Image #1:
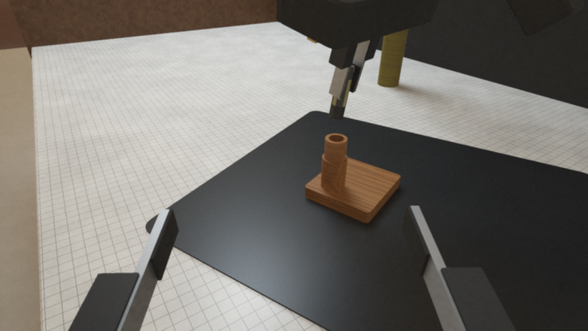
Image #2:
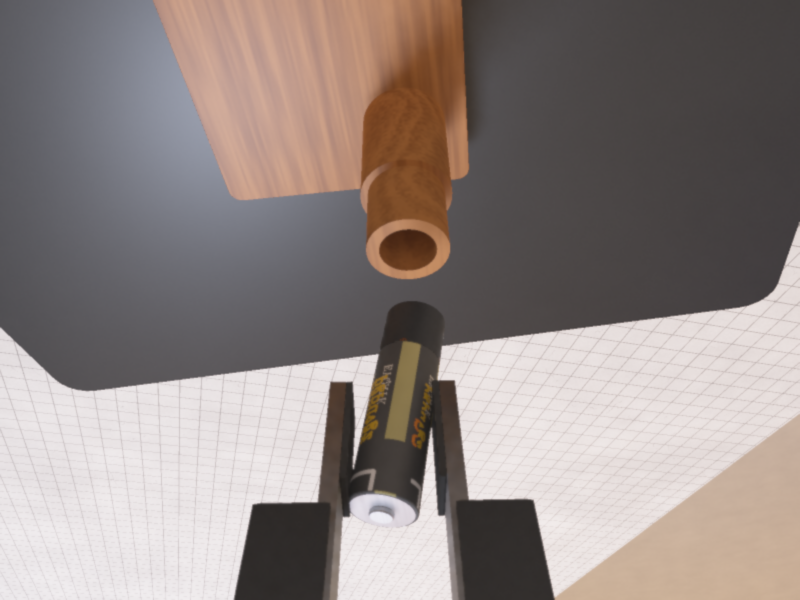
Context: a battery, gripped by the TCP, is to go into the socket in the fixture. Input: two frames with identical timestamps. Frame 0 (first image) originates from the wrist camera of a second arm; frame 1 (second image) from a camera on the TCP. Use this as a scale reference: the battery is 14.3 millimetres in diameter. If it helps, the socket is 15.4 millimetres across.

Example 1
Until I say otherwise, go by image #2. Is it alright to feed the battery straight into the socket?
Not yet. Swing the battery's back end 9° right and 4° away from the camera, pivoting on its tip. Shift the battery 1 mm left and 2 mm towards the camera. Then push it straight in.
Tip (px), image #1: (335, 117)
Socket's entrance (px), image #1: (336, 138)
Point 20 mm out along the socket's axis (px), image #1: (337, 119)
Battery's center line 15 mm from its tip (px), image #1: (338, 102)
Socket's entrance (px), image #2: (408, 250)
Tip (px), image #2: (415, 320)
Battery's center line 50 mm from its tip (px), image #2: (382, 511)
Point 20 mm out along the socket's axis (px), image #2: (409, 308)
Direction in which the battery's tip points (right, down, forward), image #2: [0.15, -0.71, 0.69]
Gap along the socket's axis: 22 mm
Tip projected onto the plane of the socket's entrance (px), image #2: (413, 254)
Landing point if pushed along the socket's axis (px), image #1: (334, 138)
